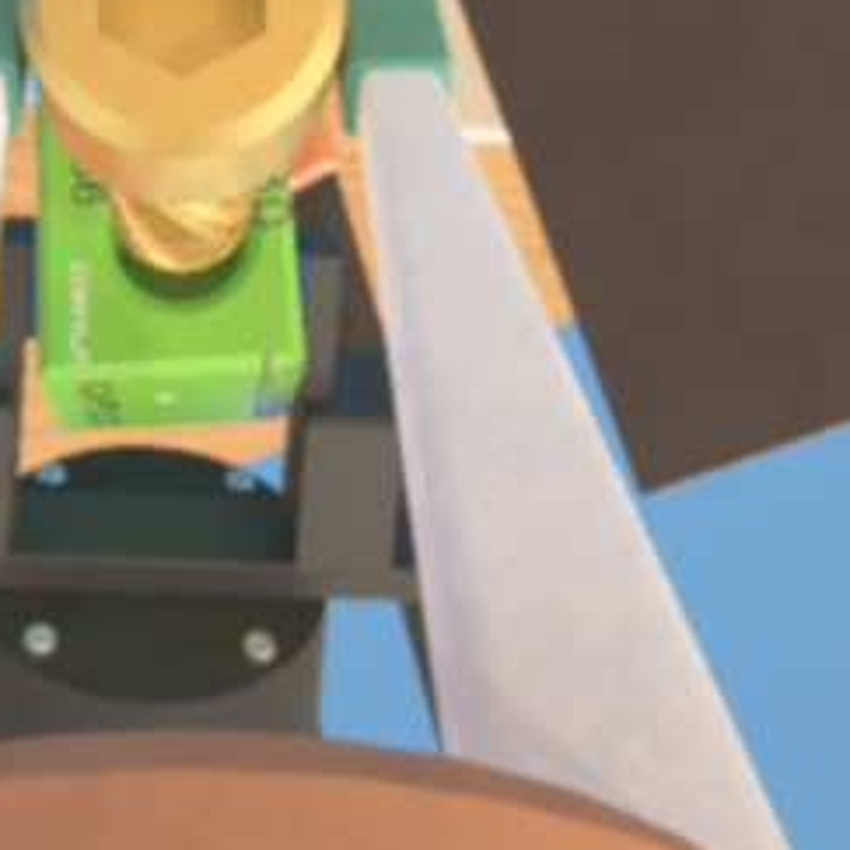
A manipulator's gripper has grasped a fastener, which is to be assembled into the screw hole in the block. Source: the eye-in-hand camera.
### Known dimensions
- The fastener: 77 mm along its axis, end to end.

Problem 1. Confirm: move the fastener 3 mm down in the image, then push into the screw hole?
No. That move goes the wrong way. Shift the fastener 3 mm up in the image. Then slide it straight in.
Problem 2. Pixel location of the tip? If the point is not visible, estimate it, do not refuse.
(180, 197)
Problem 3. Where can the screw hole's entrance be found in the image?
(179, 223)
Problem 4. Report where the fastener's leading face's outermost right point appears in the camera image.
(247, 197)
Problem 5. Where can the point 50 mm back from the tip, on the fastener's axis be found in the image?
(181, 78)
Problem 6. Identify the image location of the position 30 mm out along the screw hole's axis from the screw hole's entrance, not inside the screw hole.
(179, 171)
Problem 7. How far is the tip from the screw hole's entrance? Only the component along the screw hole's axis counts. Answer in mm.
Unclear when looking along the axis: roughly 5 to 31 mm. A look from the side would settle it.
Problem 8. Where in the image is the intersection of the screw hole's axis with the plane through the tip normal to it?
(179, 176)
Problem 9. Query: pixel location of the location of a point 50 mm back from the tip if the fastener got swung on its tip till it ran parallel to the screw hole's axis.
(181, 80)
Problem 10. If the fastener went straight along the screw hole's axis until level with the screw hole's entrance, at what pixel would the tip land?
(180, 243)
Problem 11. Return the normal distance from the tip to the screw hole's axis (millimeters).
3 mm
